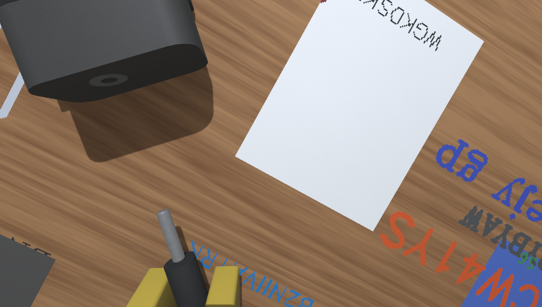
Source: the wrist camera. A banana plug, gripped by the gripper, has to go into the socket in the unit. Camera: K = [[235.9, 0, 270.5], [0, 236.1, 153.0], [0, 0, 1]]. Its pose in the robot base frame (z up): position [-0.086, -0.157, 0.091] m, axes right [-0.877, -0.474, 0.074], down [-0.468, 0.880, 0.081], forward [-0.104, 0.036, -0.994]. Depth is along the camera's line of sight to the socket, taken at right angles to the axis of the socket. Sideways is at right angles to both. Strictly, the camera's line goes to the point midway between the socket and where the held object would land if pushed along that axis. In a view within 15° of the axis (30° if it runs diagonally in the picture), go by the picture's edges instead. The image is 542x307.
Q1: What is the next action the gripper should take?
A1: Tilt the banana plug's back end 2 deg toward the viewer, pivoting on its tip. Move the banana plug 1 mm to the left and 3 mm toward the viewer. Then guide it straight in.

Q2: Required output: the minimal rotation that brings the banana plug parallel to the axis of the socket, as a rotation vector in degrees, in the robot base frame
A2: [1, 1, 2]

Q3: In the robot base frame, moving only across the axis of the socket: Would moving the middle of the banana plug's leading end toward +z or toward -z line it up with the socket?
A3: +z

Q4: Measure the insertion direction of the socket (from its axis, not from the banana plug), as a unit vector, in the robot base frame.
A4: [0.72, -0.70, 0.00]

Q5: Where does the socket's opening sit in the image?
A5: (109, 80)

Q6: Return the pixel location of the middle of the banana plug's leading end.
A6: (162, 210)

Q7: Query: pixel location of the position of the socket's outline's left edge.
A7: (100, 81)

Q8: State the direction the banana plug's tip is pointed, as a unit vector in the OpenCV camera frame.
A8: [-0.26, -0.96, -0.13]

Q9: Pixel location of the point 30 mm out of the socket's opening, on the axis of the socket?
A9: (145, 175)

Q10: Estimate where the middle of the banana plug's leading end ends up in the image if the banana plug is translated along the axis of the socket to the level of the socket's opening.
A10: (114, 82)
